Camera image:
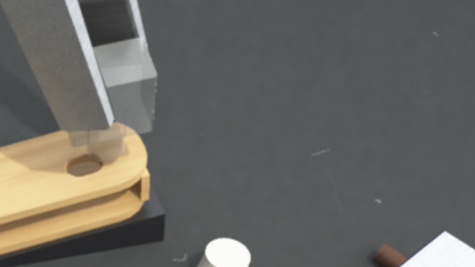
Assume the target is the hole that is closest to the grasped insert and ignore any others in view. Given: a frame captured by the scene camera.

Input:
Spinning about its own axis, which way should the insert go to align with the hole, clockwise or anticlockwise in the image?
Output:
It should go anticlockwise.
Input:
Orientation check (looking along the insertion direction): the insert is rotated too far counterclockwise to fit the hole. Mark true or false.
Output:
False
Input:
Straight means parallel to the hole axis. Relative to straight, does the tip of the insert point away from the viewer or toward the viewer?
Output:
away
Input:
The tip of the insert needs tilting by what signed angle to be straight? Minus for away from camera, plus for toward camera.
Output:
+5°
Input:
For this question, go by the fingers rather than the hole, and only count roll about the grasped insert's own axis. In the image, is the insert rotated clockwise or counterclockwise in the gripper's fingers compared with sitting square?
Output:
counterclockwise
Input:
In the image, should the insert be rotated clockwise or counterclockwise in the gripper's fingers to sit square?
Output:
clockwise
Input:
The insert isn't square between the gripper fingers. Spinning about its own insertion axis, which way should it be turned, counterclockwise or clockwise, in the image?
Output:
clockwise
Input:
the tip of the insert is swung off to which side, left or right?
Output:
left
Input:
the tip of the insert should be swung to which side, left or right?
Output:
right
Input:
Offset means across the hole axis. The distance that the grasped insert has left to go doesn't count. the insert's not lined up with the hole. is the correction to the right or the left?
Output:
to the left
